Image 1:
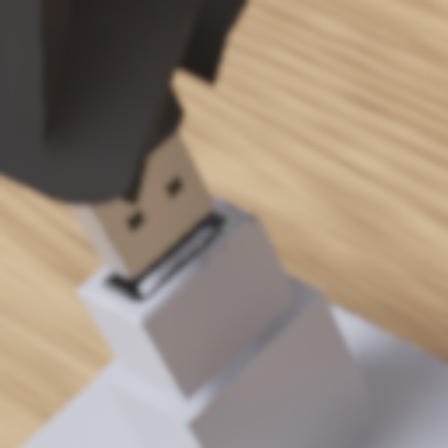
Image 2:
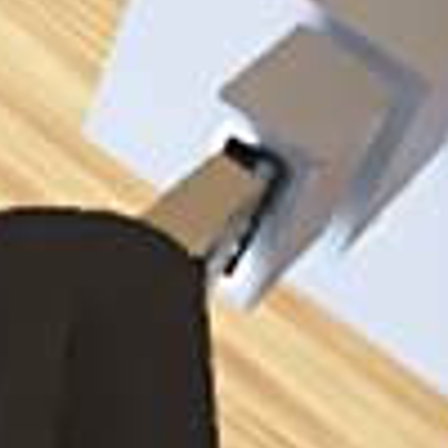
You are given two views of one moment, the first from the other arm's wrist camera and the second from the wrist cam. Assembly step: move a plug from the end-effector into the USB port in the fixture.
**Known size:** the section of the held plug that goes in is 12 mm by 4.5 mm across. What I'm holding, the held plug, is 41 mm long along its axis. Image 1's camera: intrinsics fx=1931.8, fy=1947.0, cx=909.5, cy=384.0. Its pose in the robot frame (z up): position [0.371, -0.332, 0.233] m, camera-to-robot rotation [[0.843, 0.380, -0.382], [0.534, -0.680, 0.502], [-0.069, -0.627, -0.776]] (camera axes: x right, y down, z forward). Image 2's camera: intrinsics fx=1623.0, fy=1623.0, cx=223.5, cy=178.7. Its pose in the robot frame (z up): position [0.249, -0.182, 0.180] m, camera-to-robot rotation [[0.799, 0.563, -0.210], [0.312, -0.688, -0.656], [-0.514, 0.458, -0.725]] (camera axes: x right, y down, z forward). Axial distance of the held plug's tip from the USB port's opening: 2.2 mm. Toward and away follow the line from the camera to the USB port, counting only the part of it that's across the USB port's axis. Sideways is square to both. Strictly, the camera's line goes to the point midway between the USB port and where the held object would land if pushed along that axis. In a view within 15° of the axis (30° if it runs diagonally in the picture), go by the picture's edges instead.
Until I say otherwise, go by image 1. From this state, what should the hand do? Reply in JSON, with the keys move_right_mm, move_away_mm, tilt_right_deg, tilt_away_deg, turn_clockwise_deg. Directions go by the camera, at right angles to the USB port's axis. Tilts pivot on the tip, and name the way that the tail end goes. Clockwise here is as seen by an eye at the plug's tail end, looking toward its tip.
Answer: {"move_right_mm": -0.1, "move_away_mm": -0.1, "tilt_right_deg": 0, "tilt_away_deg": 0, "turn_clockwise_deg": 0}
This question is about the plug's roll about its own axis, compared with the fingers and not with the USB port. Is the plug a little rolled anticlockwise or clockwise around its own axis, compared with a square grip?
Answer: clockwise
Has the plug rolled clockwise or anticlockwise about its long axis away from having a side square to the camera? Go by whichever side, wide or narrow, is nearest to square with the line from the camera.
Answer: anticlockwise
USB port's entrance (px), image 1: x=168, y=250
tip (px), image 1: x=161, y=235
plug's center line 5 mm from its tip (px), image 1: x=142, y=200
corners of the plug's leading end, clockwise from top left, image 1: x=102, y=266, x=188, y=190, x=218, y=205, x=132, y=282
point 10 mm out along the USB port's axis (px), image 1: x=131, y=181
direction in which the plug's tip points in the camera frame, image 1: [0.07, 0.63, 0.77]
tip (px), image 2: x=215, y=220
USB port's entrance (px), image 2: x=230, y=207
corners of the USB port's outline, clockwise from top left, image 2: x=229, y=127, x=287, y=168, x=231, y=283, x=177, y=244
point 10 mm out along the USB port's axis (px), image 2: x=157, y=274
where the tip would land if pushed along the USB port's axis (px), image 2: x=230, y=207
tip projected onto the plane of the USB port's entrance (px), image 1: x=168, y=249
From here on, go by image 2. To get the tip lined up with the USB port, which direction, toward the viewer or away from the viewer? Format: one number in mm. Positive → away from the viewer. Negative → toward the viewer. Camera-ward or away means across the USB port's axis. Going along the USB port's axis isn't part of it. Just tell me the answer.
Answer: 0.1
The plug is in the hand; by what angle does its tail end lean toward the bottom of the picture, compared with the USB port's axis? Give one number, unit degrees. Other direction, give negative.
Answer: 0
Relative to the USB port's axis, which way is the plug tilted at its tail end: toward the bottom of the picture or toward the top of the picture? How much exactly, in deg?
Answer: 0°
